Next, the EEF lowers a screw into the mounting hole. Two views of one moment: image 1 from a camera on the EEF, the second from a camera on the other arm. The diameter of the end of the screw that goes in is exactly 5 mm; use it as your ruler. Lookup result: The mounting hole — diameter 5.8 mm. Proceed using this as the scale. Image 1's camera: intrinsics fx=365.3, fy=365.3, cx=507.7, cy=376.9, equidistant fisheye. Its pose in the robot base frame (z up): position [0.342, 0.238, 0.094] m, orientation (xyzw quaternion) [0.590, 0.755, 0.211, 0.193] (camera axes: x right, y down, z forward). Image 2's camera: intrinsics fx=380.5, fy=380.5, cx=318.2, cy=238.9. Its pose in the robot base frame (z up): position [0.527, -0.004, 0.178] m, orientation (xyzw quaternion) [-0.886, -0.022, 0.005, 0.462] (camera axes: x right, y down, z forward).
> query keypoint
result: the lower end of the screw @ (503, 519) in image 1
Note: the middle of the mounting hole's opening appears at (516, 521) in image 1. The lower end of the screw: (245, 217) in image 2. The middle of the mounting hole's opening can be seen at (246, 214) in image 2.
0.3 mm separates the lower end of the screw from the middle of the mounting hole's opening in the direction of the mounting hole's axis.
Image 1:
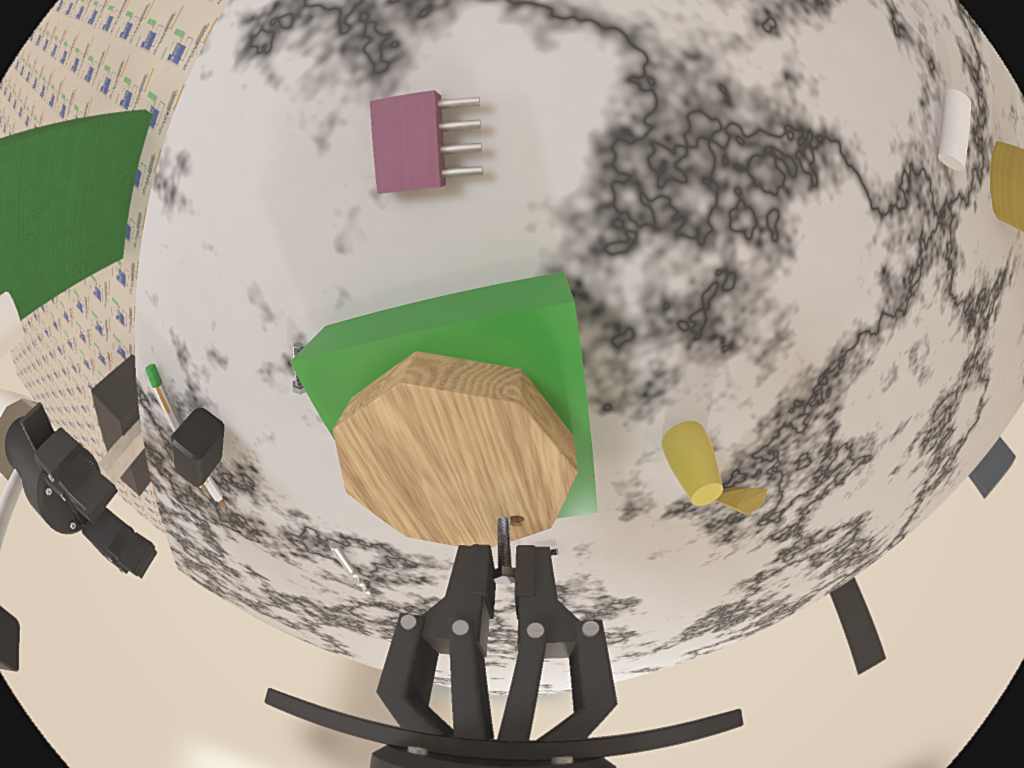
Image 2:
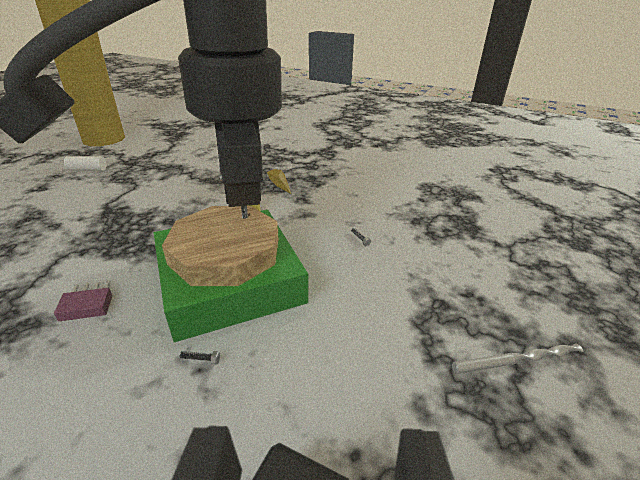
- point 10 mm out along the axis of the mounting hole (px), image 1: (516, 543)
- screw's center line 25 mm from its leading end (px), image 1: (504, 578)
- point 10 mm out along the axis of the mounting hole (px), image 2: (244, 204)
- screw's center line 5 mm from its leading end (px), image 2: (244, 212)
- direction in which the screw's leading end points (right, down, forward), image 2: [-0.01, 0.86, 0.51]
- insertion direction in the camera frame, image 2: [-0.01, 0.82, 0.57]
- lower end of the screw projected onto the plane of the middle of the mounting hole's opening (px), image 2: (245, 217)
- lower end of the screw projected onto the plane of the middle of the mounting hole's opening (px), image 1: (503, 519)

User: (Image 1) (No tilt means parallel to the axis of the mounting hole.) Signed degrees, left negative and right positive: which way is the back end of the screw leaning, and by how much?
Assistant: +4°

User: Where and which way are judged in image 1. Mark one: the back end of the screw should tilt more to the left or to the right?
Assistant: left

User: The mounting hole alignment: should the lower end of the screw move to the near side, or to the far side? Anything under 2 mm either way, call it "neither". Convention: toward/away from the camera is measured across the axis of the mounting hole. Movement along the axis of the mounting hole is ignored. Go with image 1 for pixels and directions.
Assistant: neither

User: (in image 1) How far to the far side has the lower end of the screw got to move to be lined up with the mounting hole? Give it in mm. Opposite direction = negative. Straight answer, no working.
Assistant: 0.8

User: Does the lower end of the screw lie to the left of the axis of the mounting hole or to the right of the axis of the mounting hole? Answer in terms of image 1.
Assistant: left
